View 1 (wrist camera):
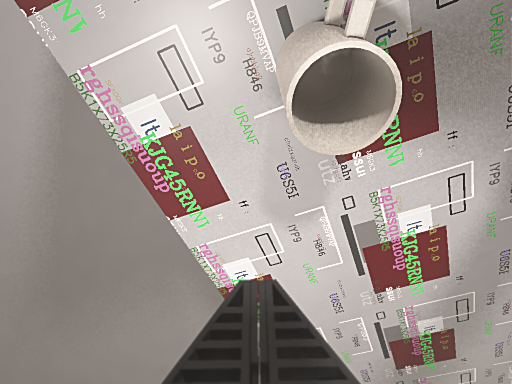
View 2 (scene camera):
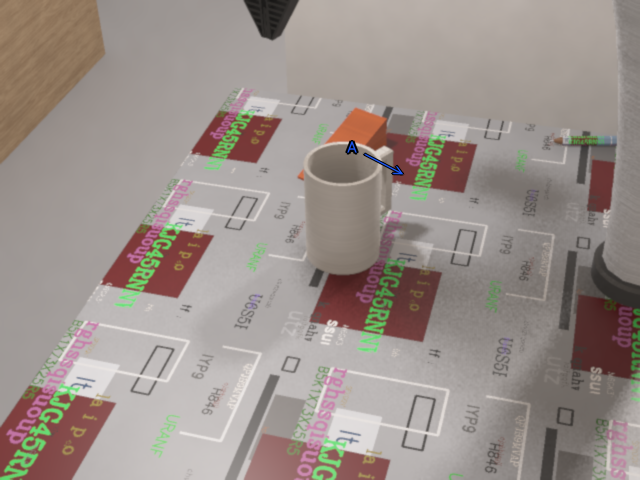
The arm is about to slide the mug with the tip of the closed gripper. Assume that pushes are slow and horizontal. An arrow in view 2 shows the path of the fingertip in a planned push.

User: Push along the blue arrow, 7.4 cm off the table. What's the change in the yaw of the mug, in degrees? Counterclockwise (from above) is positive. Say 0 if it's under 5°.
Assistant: -38
